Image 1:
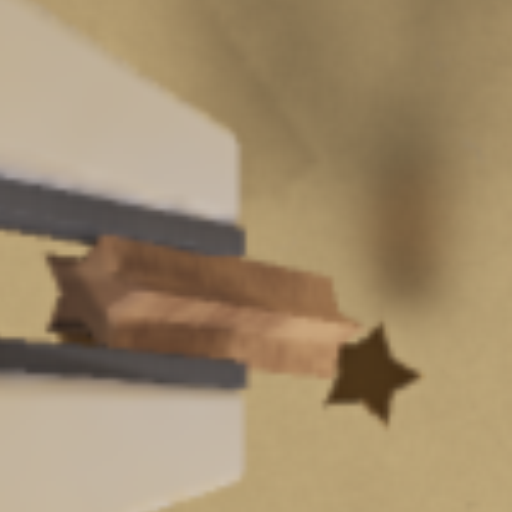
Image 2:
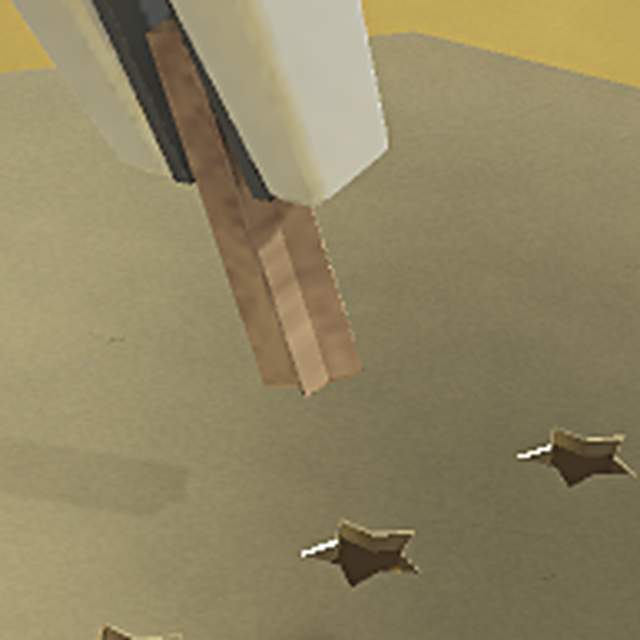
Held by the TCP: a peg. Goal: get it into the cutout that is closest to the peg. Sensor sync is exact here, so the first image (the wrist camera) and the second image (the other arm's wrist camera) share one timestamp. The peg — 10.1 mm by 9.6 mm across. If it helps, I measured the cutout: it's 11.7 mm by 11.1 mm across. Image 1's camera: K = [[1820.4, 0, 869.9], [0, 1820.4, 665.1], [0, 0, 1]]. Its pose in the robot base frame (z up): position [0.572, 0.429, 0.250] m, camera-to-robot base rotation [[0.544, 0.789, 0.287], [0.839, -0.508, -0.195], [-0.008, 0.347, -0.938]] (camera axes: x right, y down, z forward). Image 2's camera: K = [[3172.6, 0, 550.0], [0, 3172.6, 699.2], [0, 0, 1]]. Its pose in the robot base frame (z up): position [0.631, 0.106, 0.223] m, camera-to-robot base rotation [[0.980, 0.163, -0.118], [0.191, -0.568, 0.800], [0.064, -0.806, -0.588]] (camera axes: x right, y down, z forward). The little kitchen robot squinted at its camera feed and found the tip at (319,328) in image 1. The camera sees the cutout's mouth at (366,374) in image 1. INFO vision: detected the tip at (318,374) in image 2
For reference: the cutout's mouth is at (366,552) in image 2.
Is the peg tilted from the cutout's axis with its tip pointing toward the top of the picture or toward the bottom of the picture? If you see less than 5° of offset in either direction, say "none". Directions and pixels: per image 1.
Down
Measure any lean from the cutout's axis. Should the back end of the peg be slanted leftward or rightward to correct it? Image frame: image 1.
It should be slanted rightward.
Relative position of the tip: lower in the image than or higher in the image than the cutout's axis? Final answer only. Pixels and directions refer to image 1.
Higher
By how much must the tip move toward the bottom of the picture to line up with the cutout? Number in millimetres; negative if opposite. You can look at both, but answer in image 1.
7.8
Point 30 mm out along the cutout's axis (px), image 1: (282,436)
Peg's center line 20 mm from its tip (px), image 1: (210,311)
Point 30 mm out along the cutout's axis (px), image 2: (375,281)
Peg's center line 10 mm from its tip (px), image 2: (288,284)
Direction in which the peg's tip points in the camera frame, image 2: [0.24, 0.80, 0.54]
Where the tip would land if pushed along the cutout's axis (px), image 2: (315,517)
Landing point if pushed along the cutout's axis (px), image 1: (363,302)
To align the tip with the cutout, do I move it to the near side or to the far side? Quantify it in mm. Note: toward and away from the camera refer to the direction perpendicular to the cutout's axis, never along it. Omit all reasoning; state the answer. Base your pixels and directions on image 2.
Near side, 5.9 mm
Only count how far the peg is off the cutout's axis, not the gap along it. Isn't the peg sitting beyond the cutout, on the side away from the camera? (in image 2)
Yes
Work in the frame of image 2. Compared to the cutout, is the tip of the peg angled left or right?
Right.
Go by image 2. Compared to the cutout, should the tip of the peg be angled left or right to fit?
Left.
